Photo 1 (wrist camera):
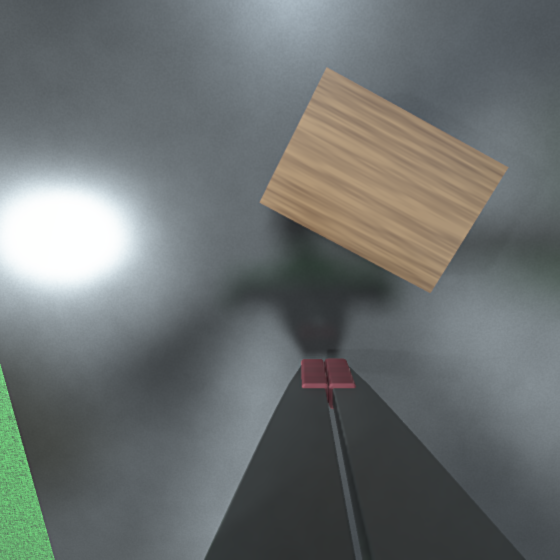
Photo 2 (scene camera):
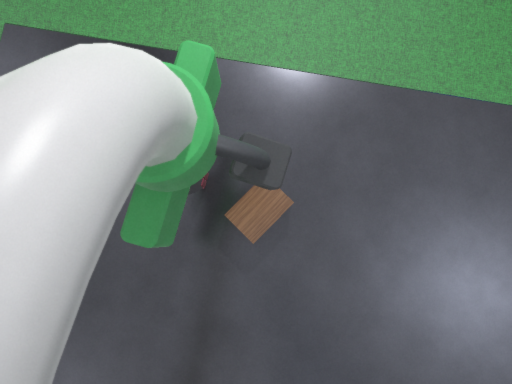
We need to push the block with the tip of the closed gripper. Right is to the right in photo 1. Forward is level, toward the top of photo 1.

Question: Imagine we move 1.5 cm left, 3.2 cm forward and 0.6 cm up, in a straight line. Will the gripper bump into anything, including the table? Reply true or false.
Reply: false

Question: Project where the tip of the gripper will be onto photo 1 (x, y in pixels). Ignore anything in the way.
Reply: (286, 295)
